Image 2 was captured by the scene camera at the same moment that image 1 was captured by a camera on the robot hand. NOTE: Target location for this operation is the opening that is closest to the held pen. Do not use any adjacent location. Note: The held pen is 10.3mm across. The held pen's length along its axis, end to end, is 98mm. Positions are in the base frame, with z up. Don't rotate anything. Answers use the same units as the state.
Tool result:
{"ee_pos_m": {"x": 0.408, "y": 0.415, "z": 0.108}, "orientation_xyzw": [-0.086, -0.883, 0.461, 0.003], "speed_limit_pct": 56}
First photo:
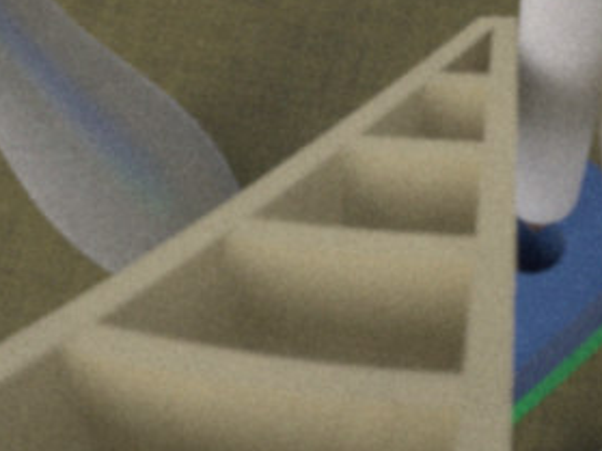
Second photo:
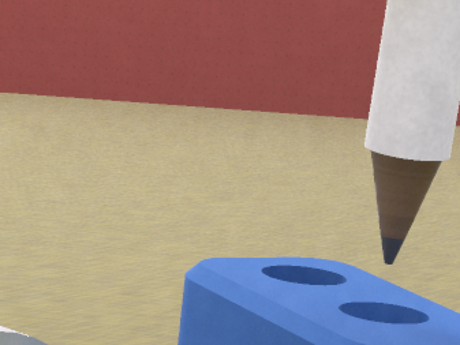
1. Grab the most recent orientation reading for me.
[-0.086, -0.883, 0.461, 0.003]
